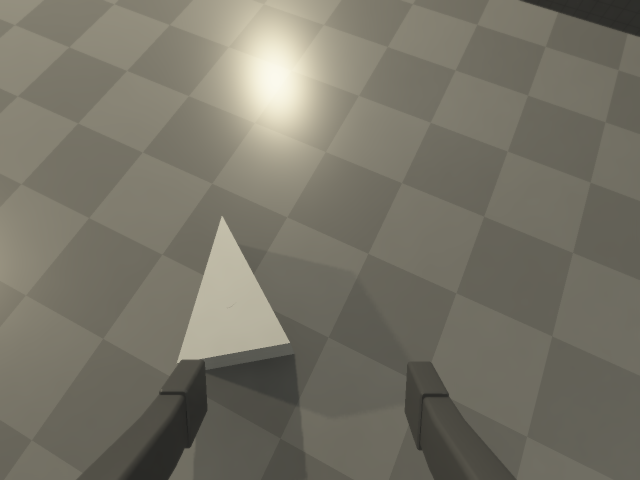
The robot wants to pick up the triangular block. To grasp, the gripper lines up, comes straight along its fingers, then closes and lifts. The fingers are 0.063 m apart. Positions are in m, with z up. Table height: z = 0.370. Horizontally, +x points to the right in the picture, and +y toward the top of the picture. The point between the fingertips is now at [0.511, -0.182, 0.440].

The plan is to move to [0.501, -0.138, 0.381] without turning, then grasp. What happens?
A finger hits the triangular block on the way in.

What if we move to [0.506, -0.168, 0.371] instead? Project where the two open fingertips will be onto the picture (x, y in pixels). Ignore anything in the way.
[237, 362] and [364, 363]

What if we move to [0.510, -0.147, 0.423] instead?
[226, 292] and [386, 294]
